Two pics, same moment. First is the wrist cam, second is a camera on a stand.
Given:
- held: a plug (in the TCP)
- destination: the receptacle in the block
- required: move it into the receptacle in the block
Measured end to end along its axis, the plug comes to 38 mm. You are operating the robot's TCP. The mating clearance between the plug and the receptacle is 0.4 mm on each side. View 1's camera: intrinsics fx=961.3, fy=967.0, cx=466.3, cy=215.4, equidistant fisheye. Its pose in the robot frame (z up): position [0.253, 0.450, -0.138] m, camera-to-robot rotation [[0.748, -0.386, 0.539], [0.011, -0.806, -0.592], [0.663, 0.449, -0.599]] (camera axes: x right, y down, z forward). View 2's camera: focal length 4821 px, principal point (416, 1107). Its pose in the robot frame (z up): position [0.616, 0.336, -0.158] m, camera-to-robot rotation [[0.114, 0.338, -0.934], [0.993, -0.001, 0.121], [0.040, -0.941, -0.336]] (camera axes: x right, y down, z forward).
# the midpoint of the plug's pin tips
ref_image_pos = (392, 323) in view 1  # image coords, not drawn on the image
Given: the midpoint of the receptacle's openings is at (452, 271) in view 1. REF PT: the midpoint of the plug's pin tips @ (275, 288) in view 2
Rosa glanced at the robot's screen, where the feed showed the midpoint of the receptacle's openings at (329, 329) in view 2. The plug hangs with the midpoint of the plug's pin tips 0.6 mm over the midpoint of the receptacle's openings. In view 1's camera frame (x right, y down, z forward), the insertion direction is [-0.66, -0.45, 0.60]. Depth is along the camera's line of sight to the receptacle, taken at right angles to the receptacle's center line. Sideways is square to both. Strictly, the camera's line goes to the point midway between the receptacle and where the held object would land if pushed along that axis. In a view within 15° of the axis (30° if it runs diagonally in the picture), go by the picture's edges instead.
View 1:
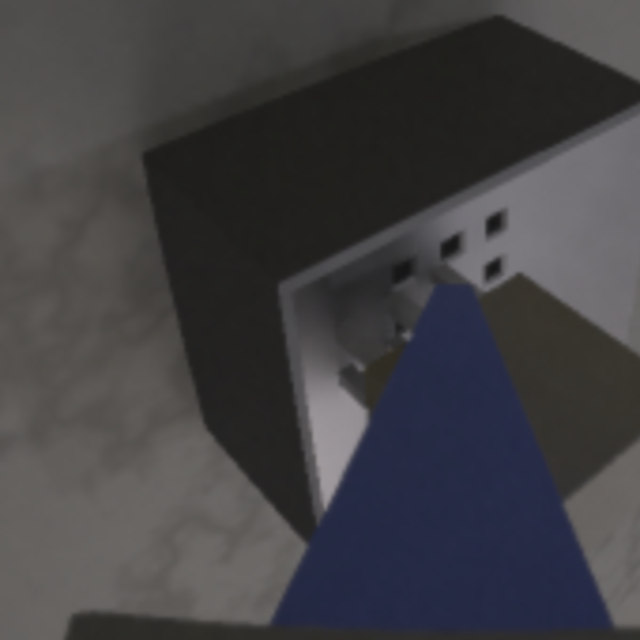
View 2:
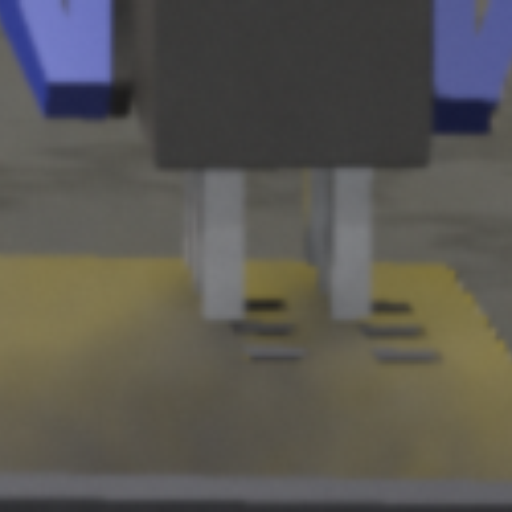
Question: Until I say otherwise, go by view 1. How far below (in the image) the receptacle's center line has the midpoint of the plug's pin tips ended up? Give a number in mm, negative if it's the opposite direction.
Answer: 10.2

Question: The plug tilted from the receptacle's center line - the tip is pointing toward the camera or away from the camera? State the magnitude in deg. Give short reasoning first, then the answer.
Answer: If it were straight, the plug would be seen about 54° from end-on
It's seen about 56° from end-on
Its back end leans 56 - 54 = 2° away from the camera, so its tip points toward the camera
Answer: toward, 2°

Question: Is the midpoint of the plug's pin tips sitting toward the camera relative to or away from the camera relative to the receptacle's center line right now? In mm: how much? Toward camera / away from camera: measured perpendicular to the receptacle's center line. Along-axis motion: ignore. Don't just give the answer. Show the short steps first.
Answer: View 1: tip at (392, 323), receptacle at (452, 271)
View 2: tip at (275, 288), receptacle at (329, 329)
Let g be the gap along the axis, d the offset away from view 1's camera, and s the offset downward in view 1
s ≈ 10.2 mm
In view 1 it looks -2.3 mm out along the axis: 0.81 g + 0.58 d - 0.03 s = -2.3
In view 2 it looks 2.5 mm out along the axis: 0.98 g - 0.12 d + 0.14 s = 2.5
Solving: g = 0.6 mm, d = -4.2 mm
Answer: toward, 4.2 mm
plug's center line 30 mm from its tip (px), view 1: (560, 460)
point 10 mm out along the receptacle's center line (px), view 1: (503, 309)
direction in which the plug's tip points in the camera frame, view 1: [-0.68, -0.46, 0.56]
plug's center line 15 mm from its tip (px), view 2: (275, 53)
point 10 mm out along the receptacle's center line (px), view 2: (335, 168)
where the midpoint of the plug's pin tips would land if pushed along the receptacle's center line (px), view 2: (275, 297)
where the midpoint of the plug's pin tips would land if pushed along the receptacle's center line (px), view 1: (389, 321)

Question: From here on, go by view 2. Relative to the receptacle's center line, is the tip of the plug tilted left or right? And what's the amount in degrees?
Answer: right, 2°

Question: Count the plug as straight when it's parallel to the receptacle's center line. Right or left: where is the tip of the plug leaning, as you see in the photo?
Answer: right

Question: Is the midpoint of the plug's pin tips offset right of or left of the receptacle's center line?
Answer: left

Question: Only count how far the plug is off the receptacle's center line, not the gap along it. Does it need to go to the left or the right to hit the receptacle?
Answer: right
